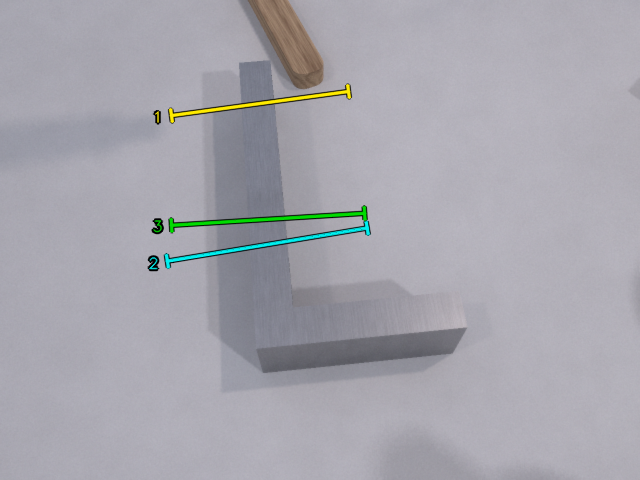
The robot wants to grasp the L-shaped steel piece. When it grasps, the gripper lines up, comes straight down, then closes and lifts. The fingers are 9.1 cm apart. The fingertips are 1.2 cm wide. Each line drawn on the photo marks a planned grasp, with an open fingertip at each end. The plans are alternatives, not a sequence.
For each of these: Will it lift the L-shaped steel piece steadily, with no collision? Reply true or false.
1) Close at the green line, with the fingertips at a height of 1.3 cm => true
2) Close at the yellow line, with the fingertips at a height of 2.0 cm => false
